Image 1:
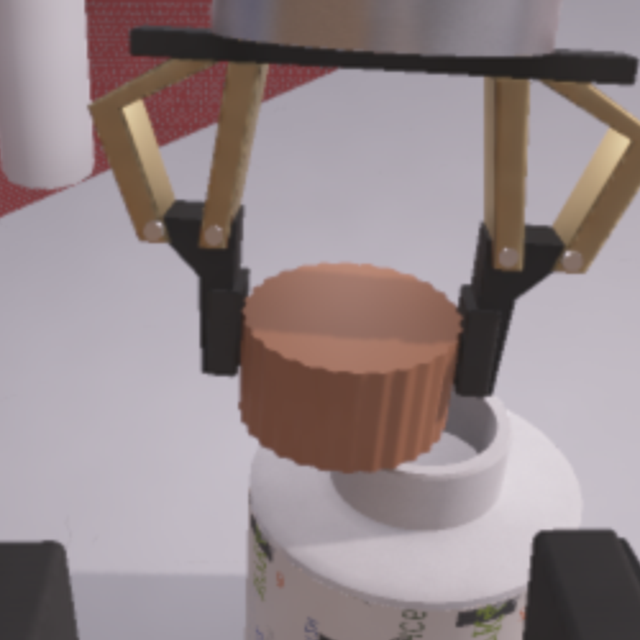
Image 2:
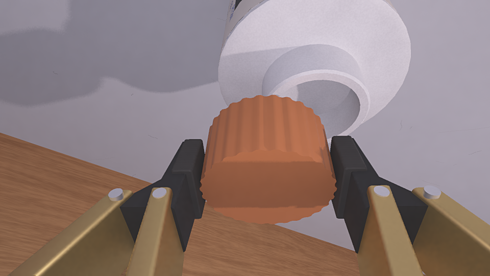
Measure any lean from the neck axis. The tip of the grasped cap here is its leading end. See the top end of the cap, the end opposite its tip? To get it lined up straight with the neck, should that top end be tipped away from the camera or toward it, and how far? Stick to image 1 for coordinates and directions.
Toward the camera, 3 degrees.
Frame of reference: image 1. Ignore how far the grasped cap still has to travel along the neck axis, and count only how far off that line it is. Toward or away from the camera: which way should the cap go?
Away from the camera
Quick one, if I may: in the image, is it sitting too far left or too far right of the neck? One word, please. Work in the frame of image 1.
left
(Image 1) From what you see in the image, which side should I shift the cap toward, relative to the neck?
The right
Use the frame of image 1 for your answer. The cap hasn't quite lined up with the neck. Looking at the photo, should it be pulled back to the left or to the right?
It should be pulled back to the right.
